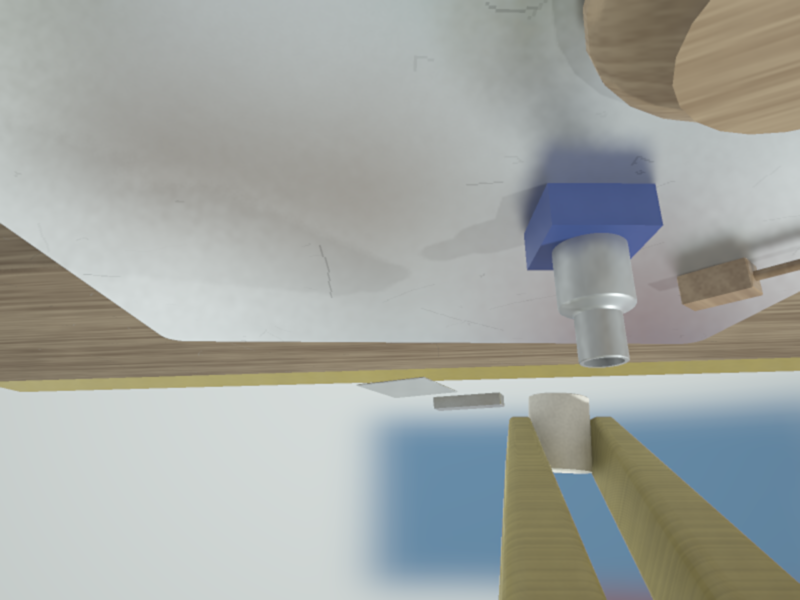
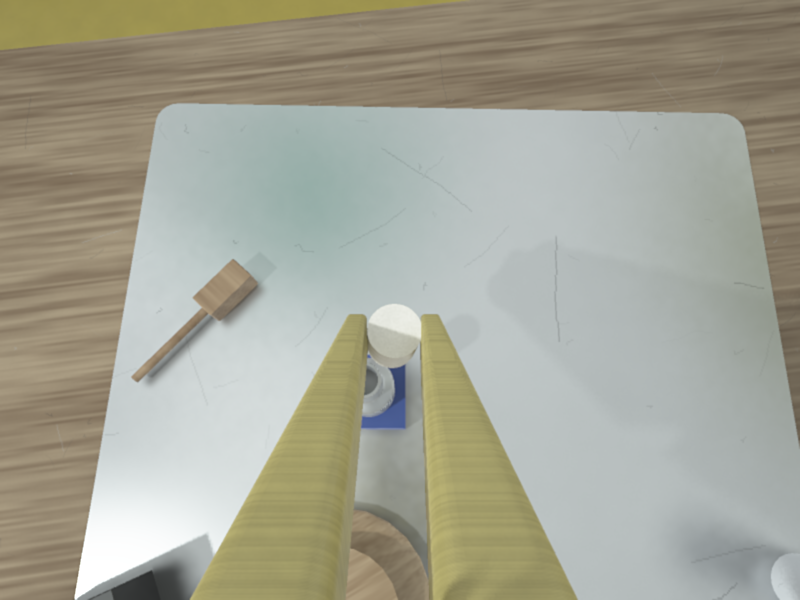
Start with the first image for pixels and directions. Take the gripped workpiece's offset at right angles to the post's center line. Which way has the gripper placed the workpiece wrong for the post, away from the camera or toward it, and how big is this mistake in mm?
Away from the camera, 8.0 mm.
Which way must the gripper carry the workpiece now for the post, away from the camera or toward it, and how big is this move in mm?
Toward the camera, 8.0 mm.
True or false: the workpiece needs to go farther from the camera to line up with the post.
False
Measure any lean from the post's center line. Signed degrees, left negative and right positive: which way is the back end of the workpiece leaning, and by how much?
-3.9°
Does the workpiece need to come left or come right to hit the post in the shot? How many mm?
Right, 14.2 mm
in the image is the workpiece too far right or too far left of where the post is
too far left
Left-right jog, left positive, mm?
-14.2 mm
